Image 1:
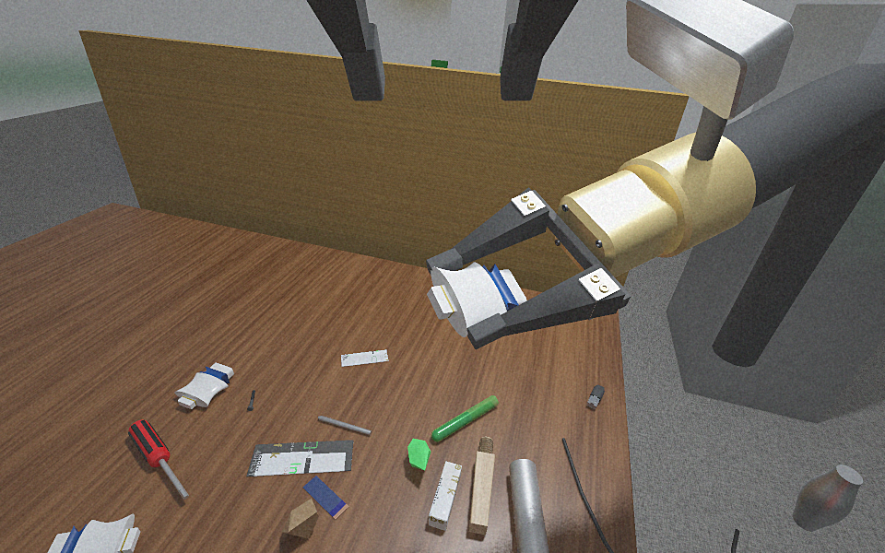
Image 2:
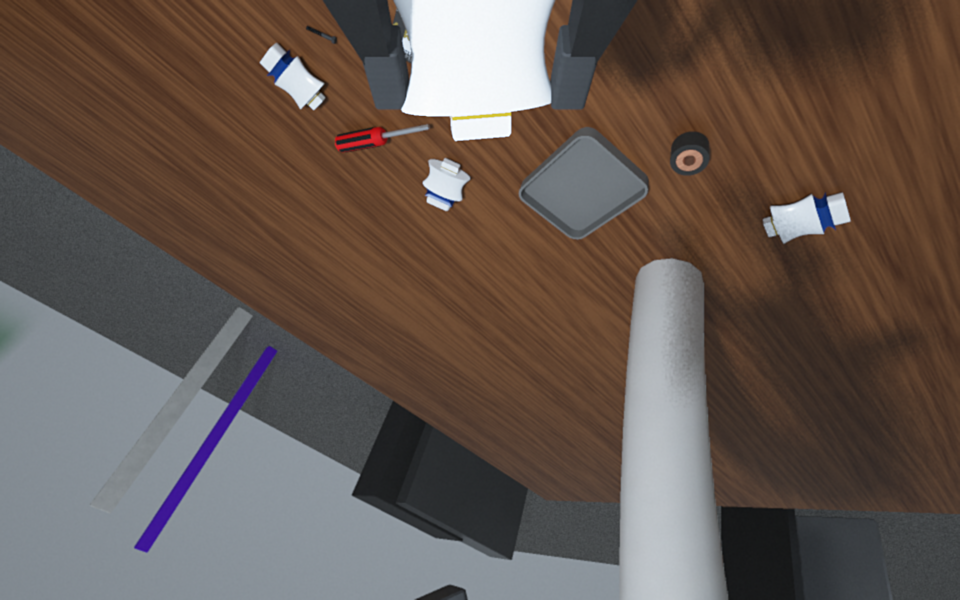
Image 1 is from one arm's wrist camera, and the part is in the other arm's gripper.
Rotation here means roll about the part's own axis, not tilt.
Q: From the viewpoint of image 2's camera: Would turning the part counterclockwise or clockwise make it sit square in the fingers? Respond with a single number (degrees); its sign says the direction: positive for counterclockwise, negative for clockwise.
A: -8
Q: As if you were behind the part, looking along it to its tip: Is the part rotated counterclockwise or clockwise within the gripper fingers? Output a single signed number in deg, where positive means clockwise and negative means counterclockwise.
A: -8
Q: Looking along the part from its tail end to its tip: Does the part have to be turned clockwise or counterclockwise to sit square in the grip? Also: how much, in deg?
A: clockwise, 8°
